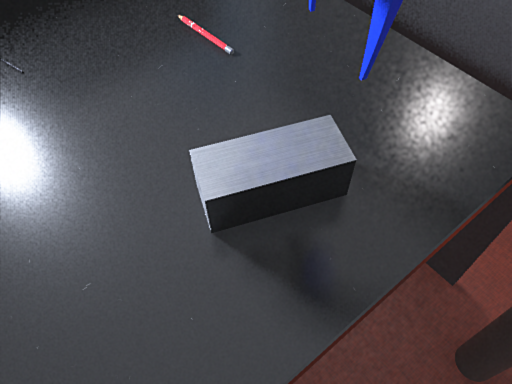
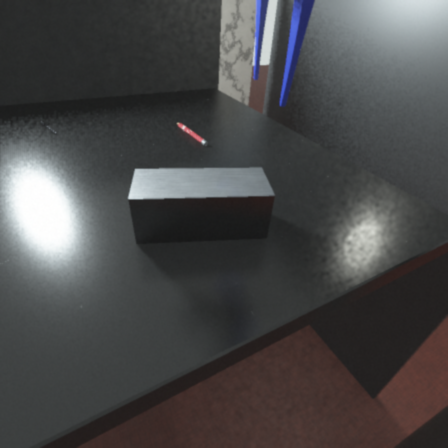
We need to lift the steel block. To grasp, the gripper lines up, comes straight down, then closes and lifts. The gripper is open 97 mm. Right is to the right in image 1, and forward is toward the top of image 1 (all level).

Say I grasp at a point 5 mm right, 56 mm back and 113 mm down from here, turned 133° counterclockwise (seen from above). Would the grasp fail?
Yes.
